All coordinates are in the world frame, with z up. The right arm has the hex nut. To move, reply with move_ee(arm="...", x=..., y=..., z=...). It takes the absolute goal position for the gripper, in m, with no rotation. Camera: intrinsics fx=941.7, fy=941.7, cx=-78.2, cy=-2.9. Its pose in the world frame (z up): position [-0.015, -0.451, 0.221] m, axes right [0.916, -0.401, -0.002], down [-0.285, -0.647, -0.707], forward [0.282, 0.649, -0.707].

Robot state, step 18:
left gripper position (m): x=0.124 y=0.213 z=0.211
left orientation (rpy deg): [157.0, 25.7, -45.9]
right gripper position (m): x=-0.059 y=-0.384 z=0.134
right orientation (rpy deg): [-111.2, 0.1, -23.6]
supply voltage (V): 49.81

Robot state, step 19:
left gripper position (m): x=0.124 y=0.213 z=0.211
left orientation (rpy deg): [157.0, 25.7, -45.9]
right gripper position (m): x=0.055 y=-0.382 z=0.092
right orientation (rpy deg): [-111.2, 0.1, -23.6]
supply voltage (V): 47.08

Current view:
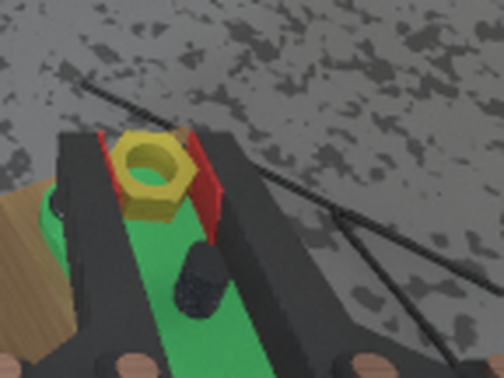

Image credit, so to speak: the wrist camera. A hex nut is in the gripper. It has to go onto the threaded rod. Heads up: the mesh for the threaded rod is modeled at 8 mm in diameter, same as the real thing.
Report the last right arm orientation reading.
[-111.2, 0.1, -23.6]

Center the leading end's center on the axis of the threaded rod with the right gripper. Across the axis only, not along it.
move_ee(arm="right", x=0.061, y=-0.395, z=0.092)
